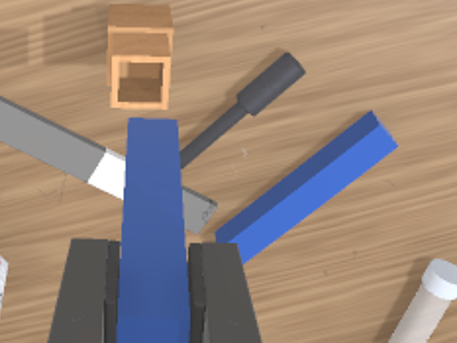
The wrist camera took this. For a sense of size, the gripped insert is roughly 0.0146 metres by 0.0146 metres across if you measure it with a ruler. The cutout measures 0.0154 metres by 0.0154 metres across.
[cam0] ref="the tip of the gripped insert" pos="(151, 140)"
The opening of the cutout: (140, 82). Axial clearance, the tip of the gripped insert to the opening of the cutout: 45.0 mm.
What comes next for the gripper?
Shift the gripped insert 2.7 mm to the left and 0.9 mm further from the camera. Then slide it straight in.
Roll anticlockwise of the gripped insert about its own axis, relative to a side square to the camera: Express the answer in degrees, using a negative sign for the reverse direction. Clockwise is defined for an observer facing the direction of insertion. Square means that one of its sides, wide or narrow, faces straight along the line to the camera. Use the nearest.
-2
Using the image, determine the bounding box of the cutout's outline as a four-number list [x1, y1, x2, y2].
[117, 61, 163, 103]
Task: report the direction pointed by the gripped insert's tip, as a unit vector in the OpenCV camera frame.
[-0.06, -0.51, 0.86]
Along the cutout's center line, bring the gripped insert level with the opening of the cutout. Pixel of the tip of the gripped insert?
(147, 79)
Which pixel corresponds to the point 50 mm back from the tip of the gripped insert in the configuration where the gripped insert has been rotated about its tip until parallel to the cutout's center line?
(158, 235)
